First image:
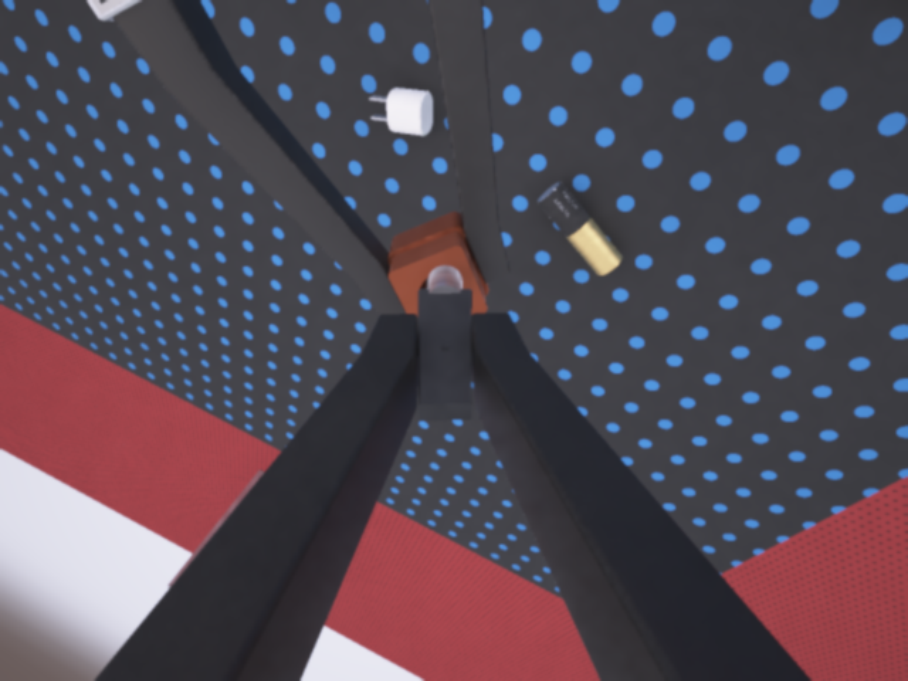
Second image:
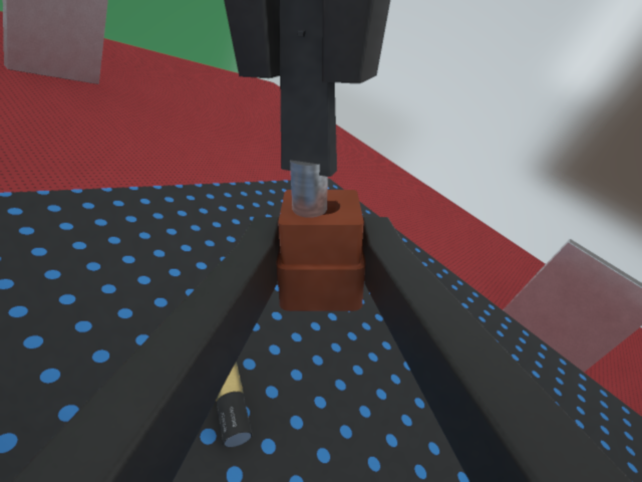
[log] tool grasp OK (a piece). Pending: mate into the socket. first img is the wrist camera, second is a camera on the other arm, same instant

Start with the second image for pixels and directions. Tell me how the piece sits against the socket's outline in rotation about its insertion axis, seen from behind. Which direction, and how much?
Clockwise, 22 degrees
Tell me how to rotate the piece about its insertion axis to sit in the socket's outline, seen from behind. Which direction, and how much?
Counterclockwise, 22 degrees
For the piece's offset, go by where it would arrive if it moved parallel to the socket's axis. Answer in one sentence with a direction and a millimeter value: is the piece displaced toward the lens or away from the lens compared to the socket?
It is displaced 3 mm toward the lens.
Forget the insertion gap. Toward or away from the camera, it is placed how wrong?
Too much toward the camera
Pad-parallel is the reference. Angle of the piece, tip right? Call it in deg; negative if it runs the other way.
0
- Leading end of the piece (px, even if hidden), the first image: [445, 281]
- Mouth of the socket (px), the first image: [438, 293]
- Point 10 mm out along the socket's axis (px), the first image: [438, 308]
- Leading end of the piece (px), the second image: [309, 209]
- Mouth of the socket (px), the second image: [320, 205]
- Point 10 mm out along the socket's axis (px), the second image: [320, 173]
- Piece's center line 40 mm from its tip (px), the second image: [306, 52]
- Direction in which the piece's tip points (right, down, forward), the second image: [0.00, 0.84, 0.54]
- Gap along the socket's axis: 0 mm
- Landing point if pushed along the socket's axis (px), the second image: [309, 210]
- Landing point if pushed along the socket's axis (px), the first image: [445, 280]
